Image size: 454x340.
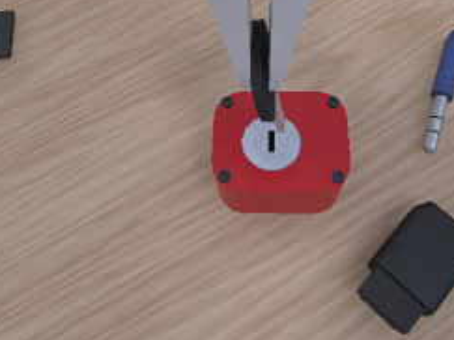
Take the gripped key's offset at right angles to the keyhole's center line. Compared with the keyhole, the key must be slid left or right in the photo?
Left

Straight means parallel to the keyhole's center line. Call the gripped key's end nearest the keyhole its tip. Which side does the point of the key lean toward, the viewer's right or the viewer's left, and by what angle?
The viewer's right, 9°

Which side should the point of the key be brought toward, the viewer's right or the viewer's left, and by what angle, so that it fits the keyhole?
The viewer's left, 9°

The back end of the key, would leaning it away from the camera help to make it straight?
Yes

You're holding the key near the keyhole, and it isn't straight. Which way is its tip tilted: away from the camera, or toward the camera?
away

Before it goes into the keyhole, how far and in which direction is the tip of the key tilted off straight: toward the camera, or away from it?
3° away from the camera
